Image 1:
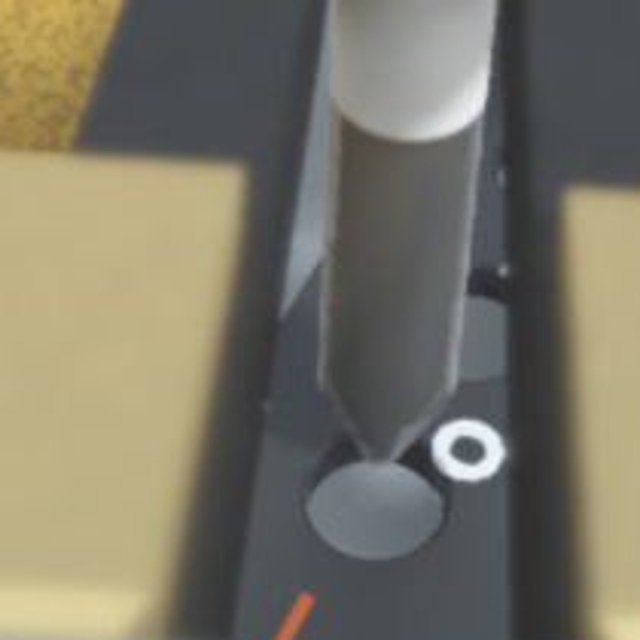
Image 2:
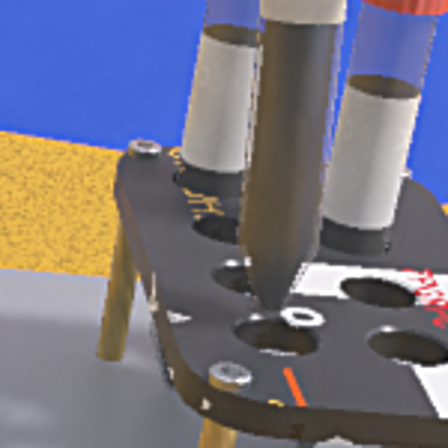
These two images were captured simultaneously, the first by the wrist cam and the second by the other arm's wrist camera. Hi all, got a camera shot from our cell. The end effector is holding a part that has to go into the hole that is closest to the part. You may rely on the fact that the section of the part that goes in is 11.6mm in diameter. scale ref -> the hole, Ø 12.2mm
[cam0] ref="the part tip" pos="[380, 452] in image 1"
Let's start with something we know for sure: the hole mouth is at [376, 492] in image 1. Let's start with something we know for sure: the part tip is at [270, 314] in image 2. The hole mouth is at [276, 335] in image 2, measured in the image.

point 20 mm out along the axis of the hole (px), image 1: [386, 365]
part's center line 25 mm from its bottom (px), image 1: [396, 252]
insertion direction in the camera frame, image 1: [-0.10, 0.67, 0.74]
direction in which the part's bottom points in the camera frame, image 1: [-0.10, 0.77, 0.63]
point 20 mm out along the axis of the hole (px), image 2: [303, 206]
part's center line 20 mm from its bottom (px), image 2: [284, 179]
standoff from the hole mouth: 2.1 mm
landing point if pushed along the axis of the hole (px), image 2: [267, 327]
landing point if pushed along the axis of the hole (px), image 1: [379, 465]
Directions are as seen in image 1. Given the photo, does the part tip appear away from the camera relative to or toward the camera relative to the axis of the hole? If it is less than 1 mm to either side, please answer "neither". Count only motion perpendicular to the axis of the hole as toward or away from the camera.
away
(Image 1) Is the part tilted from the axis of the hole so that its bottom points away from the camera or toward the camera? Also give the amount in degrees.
toward, 8°
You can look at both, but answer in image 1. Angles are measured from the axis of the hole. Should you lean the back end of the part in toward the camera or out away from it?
toward
